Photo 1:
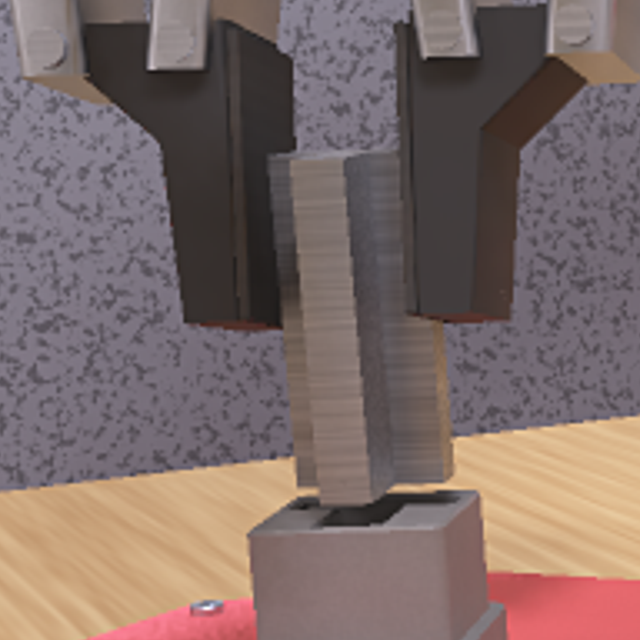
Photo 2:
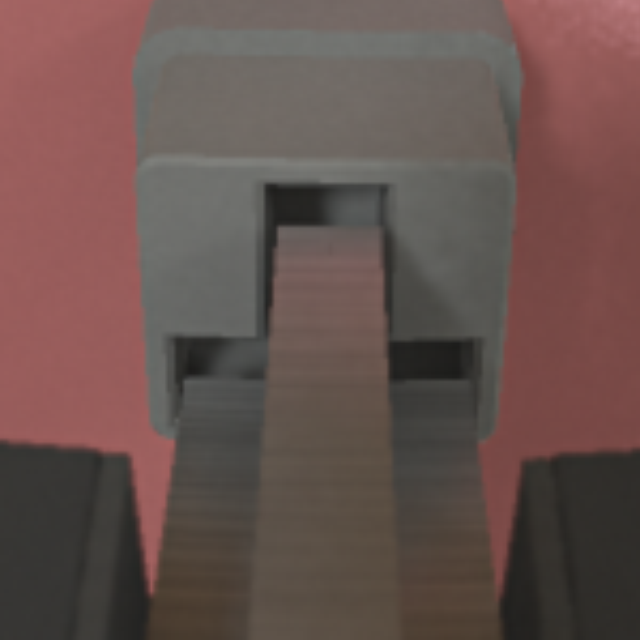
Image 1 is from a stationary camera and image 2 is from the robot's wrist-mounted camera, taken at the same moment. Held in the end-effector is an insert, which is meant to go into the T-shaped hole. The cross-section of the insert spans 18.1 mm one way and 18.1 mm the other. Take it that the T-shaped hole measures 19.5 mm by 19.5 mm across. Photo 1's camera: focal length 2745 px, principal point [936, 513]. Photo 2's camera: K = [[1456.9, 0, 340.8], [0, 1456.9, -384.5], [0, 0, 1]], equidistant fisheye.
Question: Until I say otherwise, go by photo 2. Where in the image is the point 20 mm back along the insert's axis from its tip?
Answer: [325, 566]

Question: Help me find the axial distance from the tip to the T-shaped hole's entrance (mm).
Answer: 2.2 mm

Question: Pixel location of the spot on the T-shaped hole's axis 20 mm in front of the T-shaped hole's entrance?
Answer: [320, 529]

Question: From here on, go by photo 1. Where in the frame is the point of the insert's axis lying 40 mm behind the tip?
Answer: [336, 156]

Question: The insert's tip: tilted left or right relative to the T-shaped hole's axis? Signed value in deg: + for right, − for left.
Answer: 0

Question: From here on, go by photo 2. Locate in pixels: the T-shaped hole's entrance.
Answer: [324, 316]

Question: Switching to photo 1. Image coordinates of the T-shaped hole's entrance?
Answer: [367, 509]

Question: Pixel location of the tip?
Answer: [364, 490]

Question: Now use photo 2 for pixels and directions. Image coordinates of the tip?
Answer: [327, 343]

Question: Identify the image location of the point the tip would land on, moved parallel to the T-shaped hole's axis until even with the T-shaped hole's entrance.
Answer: [328, 323]

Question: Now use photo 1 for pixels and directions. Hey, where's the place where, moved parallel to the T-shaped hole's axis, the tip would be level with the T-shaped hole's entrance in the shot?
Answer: [366, 509]

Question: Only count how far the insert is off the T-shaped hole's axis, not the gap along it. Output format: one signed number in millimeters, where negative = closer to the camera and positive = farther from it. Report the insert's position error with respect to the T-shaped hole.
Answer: 0.6
